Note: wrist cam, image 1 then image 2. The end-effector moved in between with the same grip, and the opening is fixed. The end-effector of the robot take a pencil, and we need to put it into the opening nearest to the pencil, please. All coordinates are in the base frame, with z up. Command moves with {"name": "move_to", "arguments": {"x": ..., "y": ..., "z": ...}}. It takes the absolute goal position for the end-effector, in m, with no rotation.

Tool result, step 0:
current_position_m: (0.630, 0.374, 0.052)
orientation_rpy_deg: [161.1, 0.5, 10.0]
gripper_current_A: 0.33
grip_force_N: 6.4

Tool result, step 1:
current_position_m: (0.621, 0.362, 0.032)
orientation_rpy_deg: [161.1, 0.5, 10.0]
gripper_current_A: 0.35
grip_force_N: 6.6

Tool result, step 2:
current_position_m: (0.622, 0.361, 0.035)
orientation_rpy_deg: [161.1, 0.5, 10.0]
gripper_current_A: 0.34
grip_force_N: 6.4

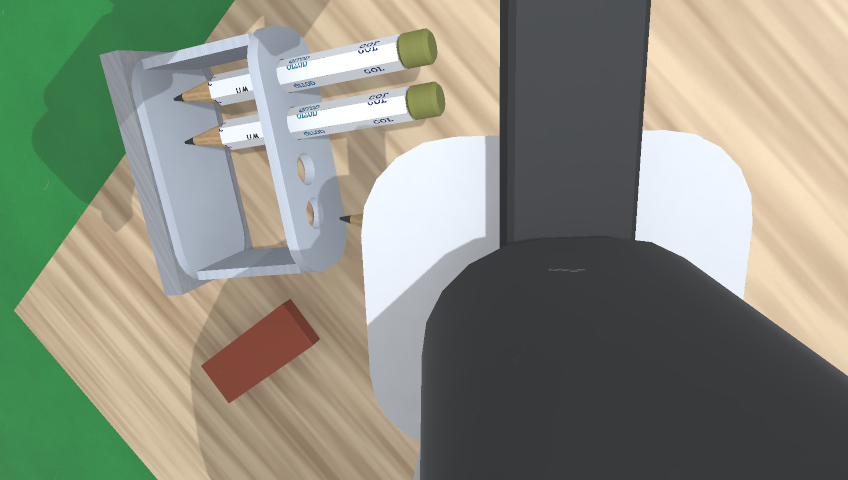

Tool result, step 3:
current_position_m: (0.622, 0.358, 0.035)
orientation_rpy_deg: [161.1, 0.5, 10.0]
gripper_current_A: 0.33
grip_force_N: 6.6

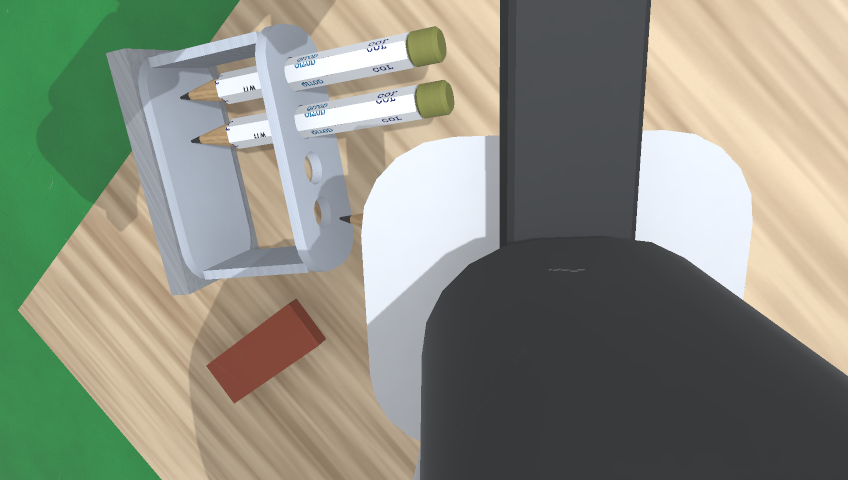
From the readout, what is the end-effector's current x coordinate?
0.622 m
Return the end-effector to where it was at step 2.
{"name": "move_to", "arguments": {"x": 0.622, "y": 0.361, "z": 0.035}}
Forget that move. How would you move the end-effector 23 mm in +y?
{"name": "move_to", "arguments": {"x": 0.622, "y": 0.381, "z": 0.035}}
